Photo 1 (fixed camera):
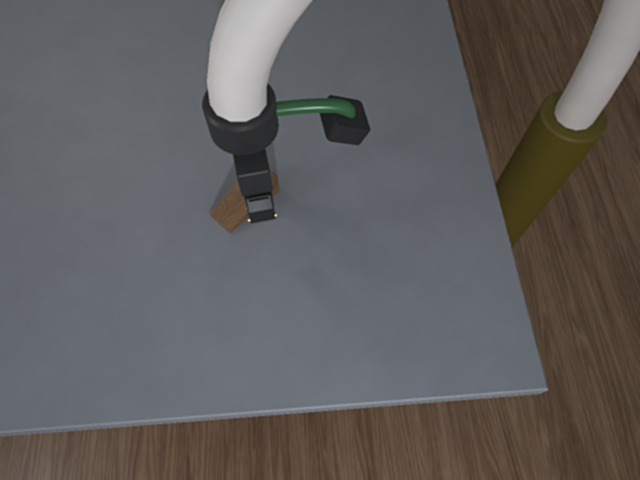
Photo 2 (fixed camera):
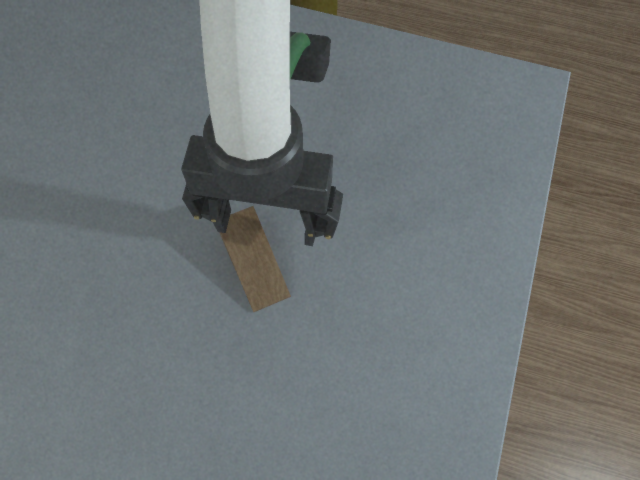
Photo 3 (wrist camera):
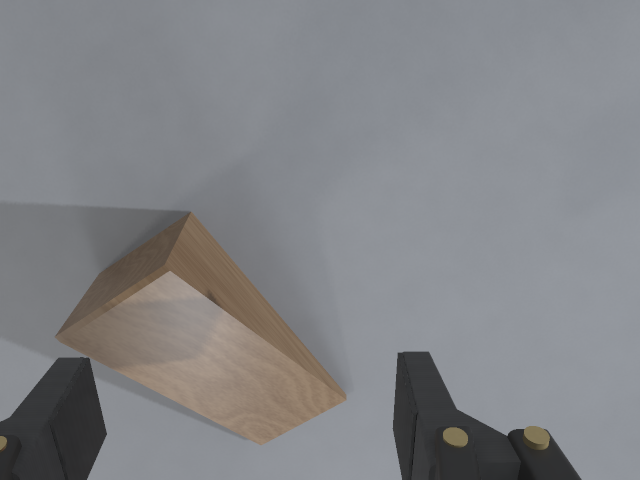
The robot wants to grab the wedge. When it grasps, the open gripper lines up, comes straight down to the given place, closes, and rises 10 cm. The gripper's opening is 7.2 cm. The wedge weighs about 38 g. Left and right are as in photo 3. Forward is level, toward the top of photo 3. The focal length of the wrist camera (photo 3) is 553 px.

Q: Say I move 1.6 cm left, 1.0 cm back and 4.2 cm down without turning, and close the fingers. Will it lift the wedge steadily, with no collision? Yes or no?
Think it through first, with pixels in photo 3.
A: Open fingertips: [98, 330] and [324, 326]
Their height above the table: 0.8 cm
Way in: clear.
The fingers overlap it by 2.4 cm from their tips.
Width at the pads: 5.9 cm
Once gripped, the pads press on it head-on.
Weight: about 38 g
Center of mass: [201, 333], 0.3 cm horizontally from the middle of where it's gripped
The pads can hold that.
Answer: Yes
